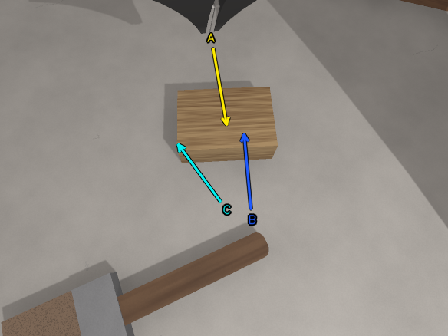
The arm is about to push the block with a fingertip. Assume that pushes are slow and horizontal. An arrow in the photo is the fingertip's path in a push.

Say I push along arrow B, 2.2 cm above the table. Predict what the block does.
It slides, and turns counterclockwise by about 10° (seen from above).
